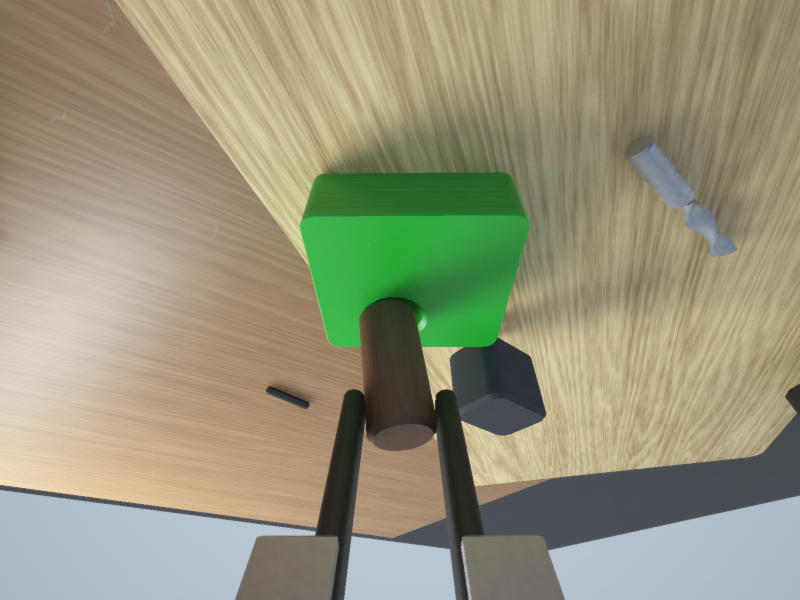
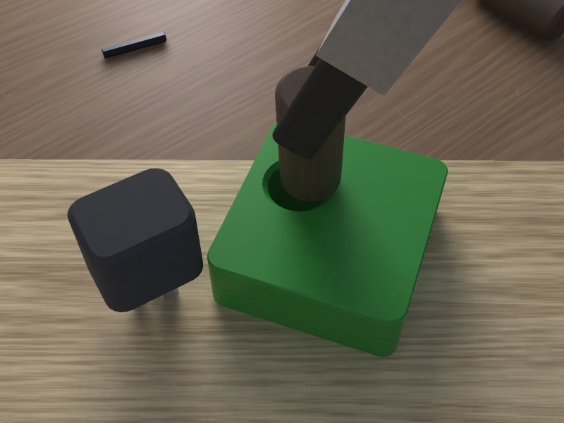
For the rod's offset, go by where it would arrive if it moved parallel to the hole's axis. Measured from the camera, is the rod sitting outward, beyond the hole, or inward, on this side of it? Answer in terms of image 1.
Inward

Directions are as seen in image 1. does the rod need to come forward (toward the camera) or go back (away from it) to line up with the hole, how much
back, 3.7 mm

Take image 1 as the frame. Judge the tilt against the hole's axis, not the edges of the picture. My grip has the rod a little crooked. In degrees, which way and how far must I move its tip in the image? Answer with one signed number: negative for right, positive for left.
-7°

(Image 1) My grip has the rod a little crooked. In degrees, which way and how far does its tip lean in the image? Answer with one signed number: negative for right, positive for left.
7°

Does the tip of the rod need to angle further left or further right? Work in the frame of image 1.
Further right

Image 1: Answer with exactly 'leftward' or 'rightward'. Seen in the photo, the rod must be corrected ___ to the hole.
rightward

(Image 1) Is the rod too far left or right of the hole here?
left

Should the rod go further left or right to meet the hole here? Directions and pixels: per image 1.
right
